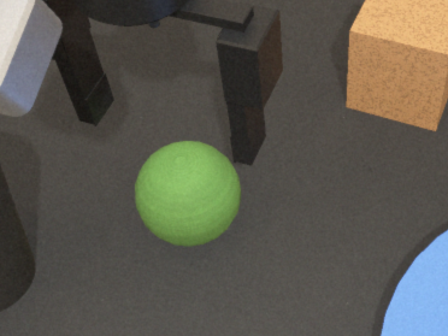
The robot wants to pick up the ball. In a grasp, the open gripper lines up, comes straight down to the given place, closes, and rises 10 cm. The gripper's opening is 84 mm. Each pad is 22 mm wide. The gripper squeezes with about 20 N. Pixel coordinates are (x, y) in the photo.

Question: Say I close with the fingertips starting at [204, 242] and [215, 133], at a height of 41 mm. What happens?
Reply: It's held firmly, and lifts cleanly.
